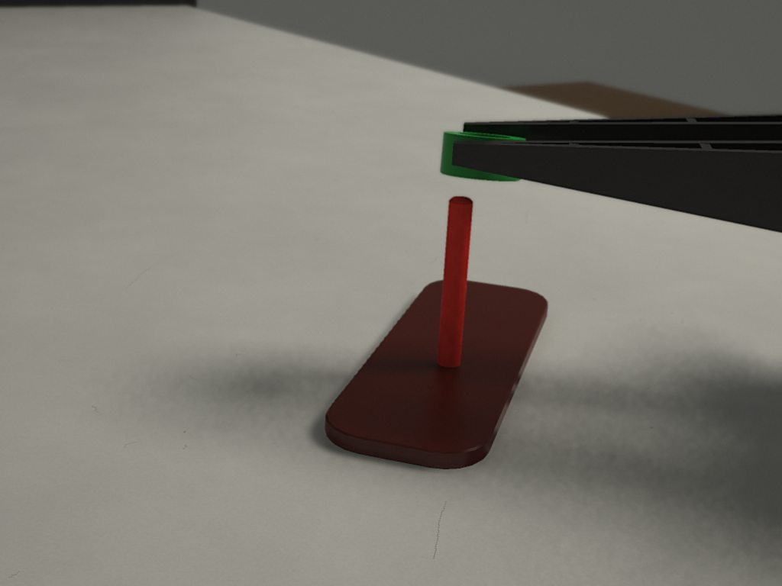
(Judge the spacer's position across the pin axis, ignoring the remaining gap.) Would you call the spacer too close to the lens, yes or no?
No
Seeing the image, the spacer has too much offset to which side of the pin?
The right
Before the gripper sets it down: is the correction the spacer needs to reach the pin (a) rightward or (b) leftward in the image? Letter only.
b
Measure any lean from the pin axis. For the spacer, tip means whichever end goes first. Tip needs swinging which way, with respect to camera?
Away from the camera.
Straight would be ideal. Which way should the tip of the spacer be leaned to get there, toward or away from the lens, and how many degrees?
Away from the lens, 9°
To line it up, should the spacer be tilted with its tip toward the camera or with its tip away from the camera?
Tilt it 9° with its tip away from the camera.
